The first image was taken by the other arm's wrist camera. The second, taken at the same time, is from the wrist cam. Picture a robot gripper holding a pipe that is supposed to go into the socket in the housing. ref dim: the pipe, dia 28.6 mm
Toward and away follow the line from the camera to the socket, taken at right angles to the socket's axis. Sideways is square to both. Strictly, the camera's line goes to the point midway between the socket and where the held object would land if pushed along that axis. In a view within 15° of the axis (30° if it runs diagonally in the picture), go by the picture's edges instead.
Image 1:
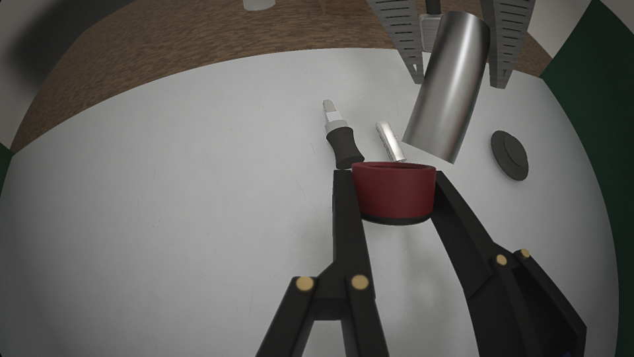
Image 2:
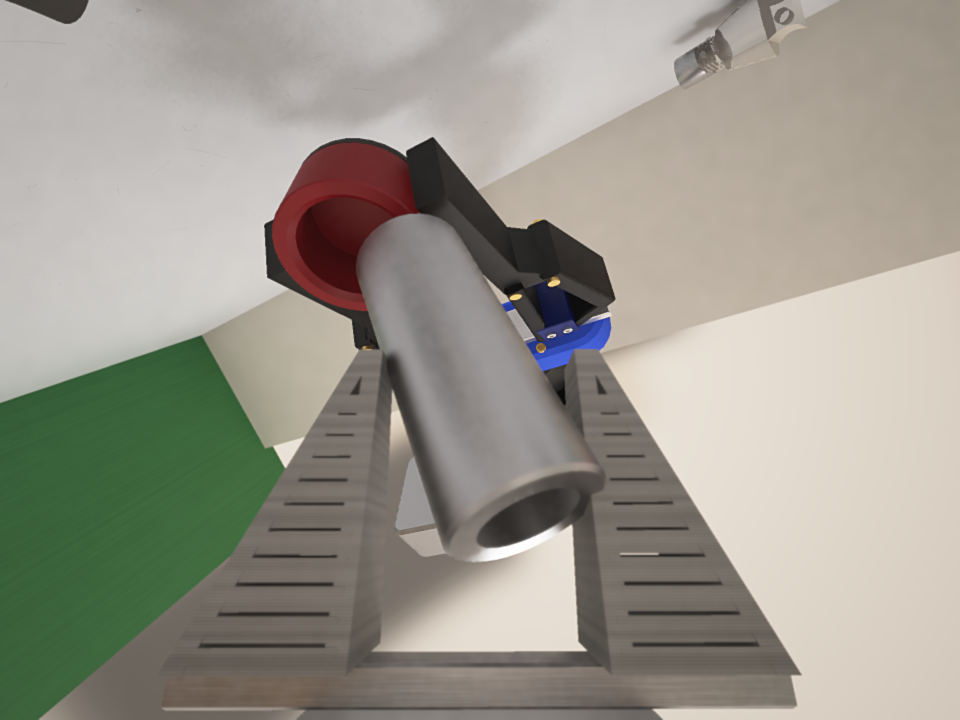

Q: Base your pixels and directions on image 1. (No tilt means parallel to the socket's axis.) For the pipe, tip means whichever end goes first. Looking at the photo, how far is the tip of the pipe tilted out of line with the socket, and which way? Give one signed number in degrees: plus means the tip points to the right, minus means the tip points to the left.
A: -20°

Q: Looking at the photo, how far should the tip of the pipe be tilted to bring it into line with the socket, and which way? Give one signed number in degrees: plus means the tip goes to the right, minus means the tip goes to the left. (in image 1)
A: 20°

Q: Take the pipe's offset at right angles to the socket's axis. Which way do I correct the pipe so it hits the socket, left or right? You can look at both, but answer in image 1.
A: left

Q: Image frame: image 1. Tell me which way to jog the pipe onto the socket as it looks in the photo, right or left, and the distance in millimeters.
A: Left, 16.7 millimeters
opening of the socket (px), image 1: (394, 165)
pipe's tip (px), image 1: (427, 152)
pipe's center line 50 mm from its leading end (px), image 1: (458, 61)
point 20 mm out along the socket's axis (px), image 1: (394, 124)
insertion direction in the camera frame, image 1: [0.00, 0.99, 0.15]
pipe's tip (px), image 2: (412, 264)
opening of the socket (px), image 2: (353, 254)
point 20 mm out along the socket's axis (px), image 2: (338, 303)
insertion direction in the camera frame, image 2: [0.00, -0.75, 0.66]
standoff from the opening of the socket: 6.8 mm
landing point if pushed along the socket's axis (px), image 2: (414, 249)
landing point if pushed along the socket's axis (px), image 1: (427, 166)

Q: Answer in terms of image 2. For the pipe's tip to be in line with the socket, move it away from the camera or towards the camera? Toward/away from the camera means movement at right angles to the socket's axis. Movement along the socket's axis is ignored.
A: away
